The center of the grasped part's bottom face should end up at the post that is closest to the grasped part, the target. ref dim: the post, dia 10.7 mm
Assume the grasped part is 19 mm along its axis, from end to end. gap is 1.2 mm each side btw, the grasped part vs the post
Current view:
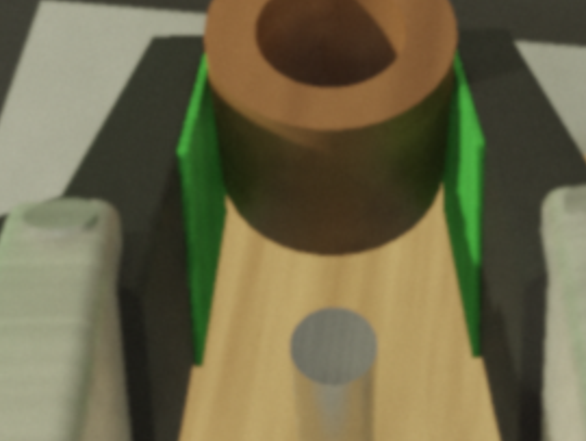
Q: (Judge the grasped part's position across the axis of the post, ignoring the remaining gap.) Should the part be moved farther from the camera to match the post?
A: Yes
